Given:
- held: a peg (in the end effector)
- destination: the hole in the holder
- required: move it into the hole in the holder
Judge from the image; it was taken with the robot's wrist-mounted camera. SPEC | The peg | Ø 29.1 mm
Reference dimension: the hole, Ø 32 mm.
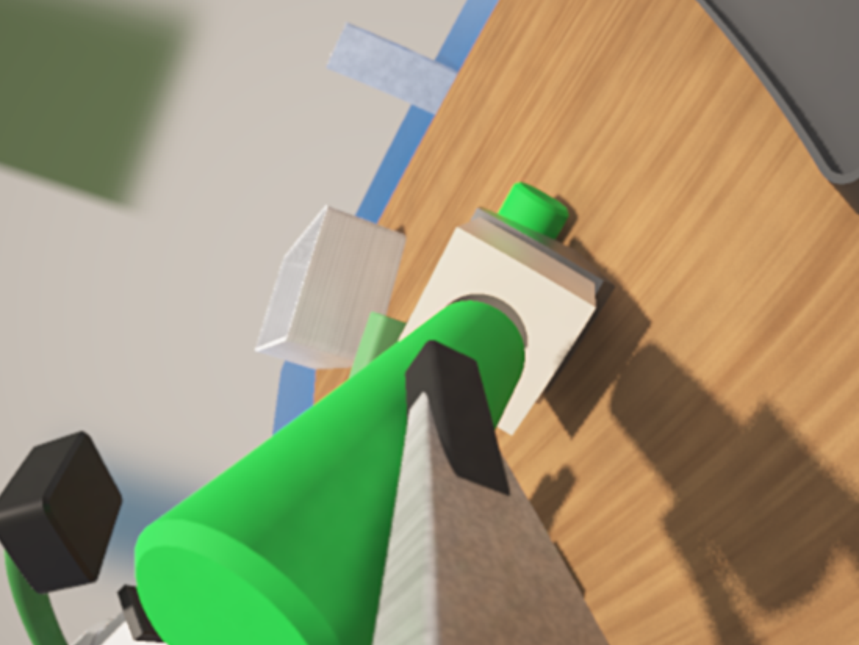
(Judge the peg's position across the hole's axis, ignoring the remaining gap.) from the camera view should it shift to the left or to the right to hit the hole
to the left

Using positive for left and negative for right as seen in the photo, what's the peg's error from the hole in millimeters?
-3.9 mm

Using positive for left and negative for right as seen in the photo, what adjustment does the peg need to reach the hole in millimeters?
+3.9 mm

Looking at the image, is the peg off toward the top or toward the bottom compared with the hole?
It's off toward the top of the image.

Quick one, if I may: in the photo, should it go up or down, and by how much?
Down, 6.6 mm

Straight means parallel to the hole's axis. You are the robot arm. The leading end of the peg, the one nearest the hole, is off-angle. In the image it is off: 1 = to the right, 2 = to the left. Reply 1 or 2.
1

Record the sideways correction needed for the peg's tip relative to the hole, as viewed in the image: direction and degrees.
Left, 2°

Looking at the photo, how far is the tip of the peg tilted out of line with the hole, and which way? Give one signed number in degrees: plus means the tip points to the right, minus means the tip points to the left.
2°
